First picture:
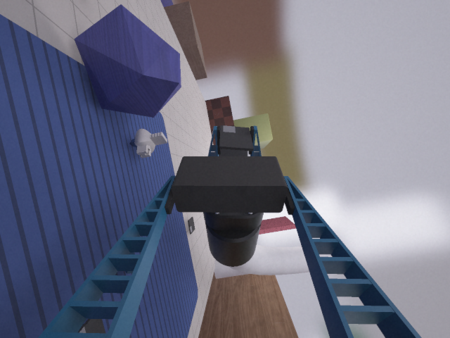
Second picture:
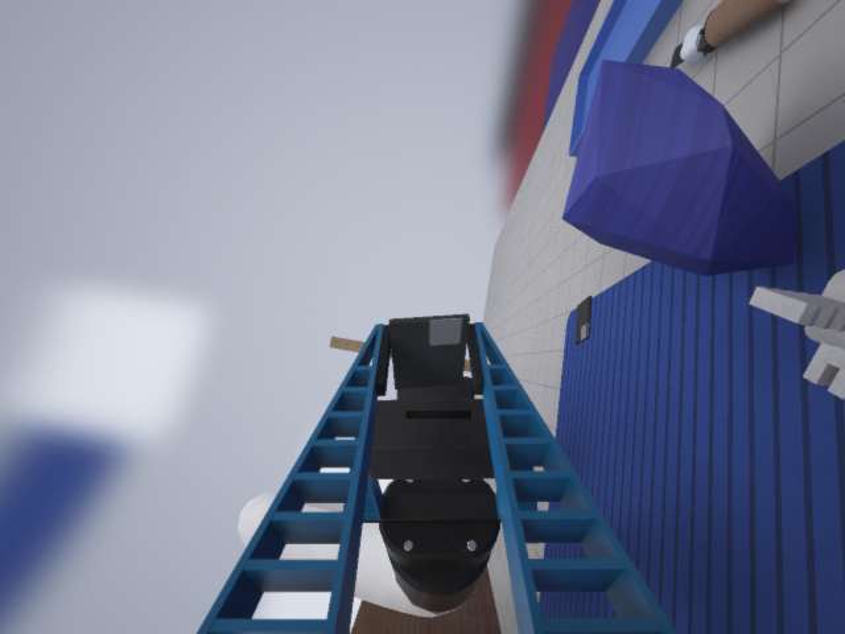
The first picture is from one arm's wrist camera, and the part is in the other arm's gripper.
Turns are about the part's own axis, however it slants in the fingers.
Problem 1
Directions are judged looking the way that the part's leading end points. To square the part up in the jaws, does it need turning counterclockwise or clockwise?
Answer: Clockwise

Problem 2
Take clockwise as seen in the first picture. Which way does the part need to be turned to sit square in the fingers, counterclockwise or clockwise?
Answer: Counterclockwise

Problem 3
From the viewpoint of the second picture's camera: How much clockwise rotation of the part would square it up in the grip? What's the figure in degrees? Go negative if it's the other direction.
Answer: 6
